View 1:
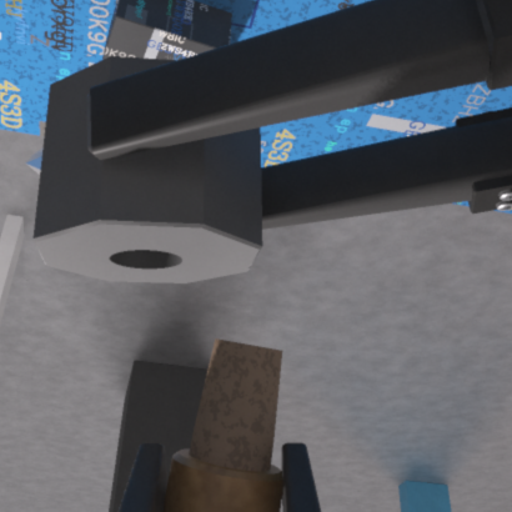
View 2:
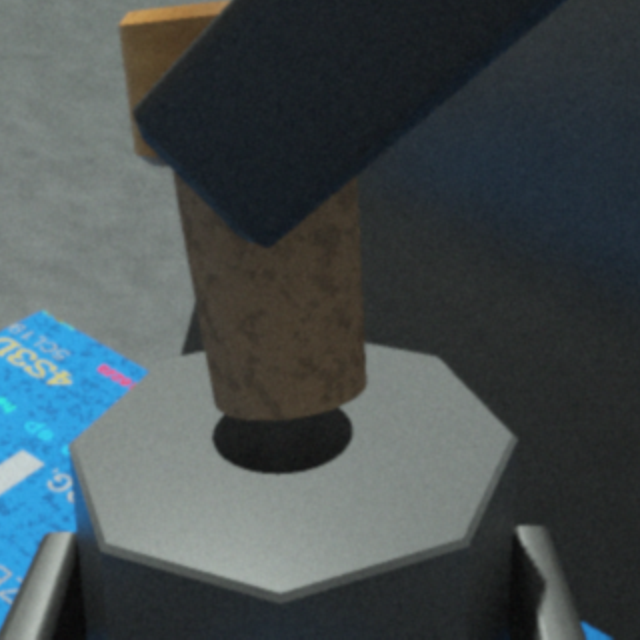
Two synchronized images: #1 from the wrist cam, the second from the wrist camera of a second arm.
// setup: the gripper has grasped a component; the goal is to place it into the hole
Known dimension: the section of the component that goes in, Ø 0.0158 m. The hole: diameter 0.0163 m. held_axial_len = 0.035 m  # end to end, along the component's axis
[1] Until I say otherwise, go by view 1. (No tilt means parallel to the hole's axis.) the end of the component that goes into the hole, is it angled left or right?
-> right

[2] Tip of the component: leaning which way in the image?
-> Right

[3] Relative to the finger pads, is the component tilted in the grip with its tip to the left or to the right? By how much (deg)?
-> right, 10 degrees

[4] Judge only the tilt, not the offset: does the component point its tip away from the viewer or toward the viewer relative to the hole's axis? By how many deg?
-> toward, 9 degrees

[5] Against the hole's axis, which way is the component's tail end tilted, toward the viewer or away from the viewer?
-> away

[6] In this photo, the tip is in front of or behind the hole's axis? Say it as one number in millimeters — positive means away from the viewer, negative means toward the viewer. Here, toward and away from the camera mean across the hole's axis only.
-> -10

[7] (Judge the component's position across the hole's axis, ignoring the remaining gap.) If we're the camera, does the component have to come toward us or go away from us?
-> away from us
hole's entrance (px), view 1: (146, 259)
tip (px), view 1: (248, 344)
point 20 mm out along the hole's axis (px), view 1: (141, 351)
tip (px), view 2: (290, 391)
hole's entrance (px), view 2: (283, 431)
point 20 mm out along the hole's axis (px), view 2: (277, 274)
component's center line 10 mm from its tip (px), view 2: (278, 282)
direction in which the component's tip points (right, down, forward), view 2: [0.11, 0.99, 0.09]
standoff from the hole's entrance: 20 mm
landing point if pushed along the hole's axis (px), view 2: (296, 576)
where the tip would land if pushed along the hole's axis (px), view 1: (248, 248)

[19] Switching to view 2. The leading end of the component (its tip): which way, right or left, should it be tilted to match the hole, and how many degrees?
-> Left, 5°

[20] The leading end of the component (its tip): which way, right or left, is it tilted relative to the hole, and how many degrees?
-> Right, 5°
